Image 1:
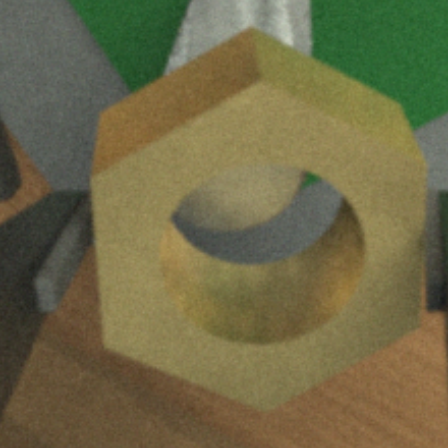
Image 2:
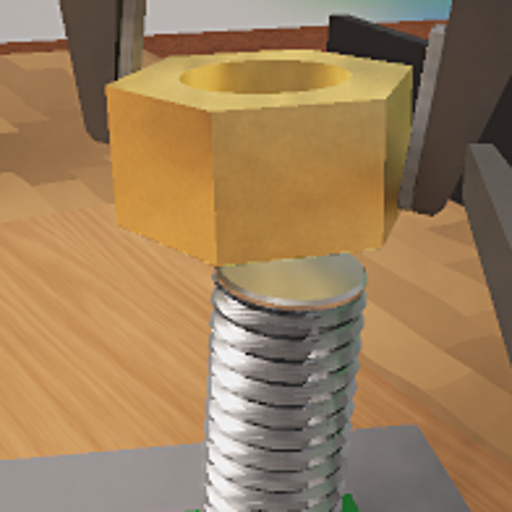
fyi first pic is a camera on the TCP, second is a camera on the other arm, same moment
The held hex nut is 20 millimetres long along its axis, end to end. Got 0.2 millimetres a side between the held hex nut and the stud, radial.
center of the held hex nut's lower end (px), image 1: (254, 184)
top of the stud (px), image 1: (225, 159)
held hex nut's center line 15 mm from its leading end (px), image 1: (261, 236)
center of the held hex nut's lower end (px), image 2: (268, 211)
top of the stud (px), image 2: (291, 266)
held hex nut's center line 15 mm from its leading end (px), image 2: (266, 112)
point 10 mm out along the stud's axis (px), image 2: (297, 204)
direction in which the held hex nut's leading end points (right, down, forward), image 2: [0.01, 0.95, 0.32]
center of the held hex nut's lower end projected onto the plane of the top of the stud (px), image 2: (264, 259)
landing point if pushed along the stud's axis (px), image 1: (256, 161)
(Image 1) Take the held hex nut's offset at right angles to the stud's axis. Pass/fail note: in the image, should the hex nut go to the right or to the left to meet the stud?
To the left
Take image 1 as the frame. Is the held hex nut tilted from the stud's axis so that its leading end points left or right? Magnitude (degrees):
6 degrees left
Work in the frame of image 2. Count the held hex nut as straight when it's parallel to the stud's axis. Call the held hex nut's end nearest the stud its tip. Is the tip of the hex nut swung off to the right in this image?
Yes.
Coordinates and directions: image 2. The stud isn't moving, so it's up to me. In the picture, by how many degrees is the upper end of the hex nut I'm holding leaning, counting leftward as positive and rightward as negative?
5°
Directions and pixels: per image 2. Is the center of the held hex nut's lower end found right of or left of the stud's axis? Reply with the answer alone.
left
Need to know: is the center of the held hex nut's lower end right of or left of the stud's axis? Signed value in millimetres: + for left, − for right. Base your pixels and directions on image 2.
4
